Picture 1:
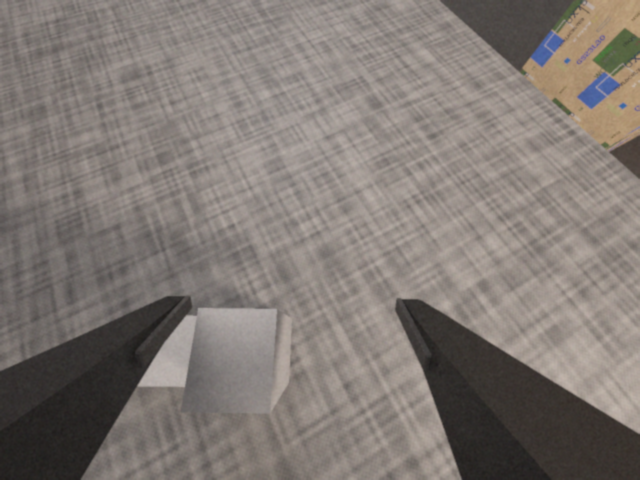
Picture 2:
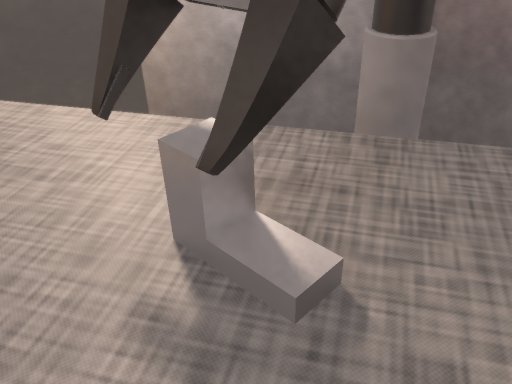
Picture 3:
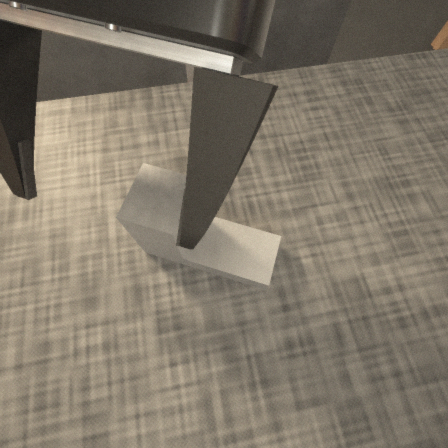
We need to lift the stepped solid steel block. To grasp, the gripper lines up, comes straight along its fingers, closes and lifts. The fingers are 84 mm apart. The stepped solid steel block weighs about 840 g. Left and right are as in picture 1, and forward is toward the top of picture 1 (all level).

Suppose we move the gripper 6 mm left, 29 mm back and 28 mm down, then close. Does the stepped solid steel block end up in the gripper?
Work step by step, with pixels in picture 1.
Open fingertips: [195, 370] and [371, 372]
Their height above the table: 33 mm
Way in: clear.
The fingers overlap it by 19 mm from their tips.
Width at the pads: 32 mm
Once gripped, the pads press on it head-on.
Weight: about 840 g
Center of mass: [226, 350]
The pads can hold that.
Answer: Yes.
